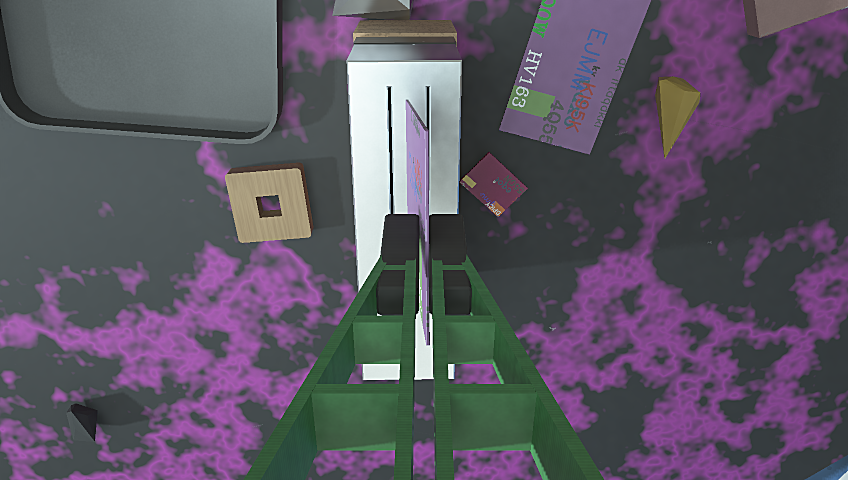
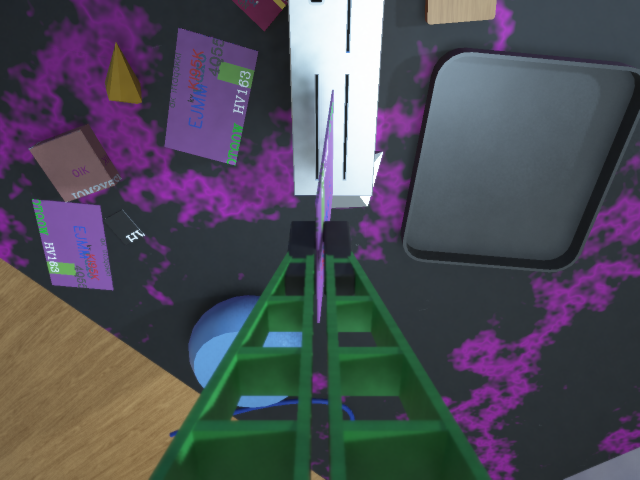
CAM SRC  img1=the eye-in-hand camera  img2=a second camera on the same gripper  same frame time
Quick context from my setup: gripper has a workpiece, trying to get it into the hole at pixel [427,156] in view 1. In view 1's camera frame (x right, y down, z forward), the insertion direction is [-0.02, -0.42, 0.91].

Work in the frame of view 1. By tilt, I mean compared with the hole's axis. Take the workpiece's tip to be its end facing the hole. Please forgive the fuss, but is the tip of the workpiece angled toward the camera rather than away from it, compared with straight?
No
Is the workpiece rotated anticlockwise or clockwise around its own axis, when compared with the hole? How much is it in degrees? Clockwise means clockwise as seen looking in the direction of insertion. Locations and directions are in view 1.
0°
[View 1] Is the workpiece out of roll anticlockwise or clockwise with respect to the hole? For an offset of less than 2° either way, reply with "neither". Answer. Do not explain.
neither
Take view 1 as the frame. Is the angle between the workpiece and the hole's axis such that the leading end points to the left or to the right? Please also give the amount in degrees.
Left, 4°
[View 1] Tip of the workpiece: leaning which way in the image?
Left
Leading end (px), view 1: (407, 174)
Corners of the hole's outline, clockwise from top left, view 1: (426, 90), (429, 90), (429, 217), (426, 217)
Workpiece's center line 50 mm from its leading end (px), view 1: (417, 207)
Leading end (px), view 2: (332, 144)
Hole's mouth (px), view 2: (316, 130)
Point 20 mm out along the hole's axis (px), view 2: (315, 144)
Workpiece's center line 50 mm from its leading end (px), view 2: (325, 207)
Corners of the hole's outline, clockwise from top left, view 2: (315, 77), (318, 77), (318, 177), (316, 177)
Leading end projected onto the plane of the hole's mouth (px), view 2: (332, 130)
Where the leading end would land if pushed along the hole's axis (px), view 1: (408, 156)
